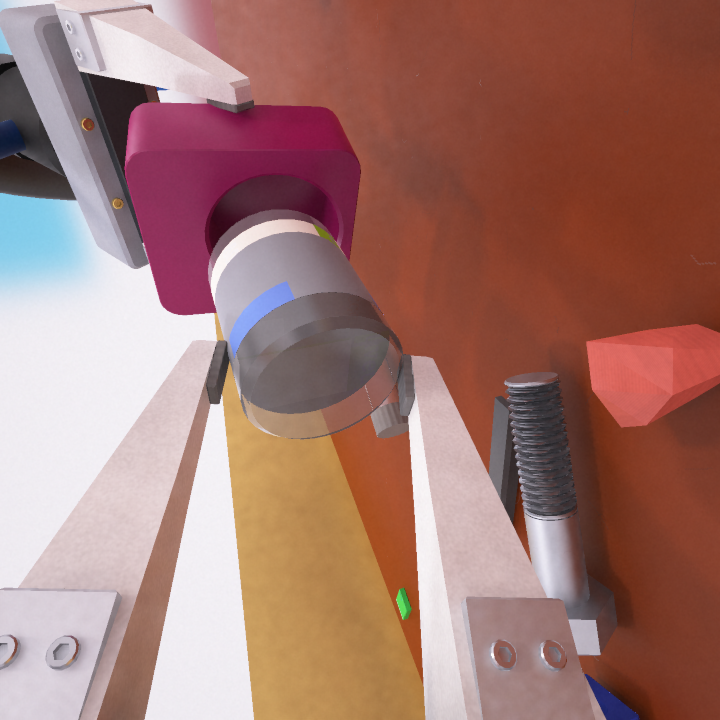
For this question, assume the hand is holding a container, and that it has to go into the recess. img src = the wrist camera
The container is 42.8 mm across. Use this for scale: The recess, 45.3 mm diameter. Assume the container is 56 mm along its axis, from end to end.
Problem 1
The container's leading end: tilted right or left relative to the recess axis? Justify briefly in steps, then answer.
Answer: Leading end at [275, 268]
50 mm back along its center line: [321, 372]
If it were straight, that would be at [302, 389]
The difference has a component of 22.5 px right
At about 3.85 px/mm, that's 22.5 / 3.85 = 5.8 mm
Its back end leans asin(5.8 / 50) = 7° that way, so its leading end points left
Answer: Left
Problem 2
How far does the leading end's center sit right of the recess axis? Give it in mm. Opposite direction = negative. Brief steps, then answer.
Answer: Leading end at [275, 268], recess at [276, 237]
Gap along the axis ≈ 16.5 mm
Pushed straight in, it lands at [268, 237]
Its miss has a component of 8.2 px left
Scale that way ≈ 2.89 px/mm
Offset = 8.2 / 2.89 = 2.8 mm
Answer: -2.8
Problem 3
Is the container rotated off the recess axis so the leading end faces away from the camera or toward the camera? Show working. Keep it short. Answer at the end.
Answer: If it were straight, the container would be seen about 40° from end-on
It's seen about 35° from end-on
Its back end leans 40 - 35 = 5° toward the camera, so its leading end points away from the camera
Answer: Away
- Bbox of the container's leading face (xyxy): [213, 212, 331, 315]
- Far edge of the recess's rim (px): [287, 285]
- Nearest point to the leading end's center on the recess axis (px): [284, 267]
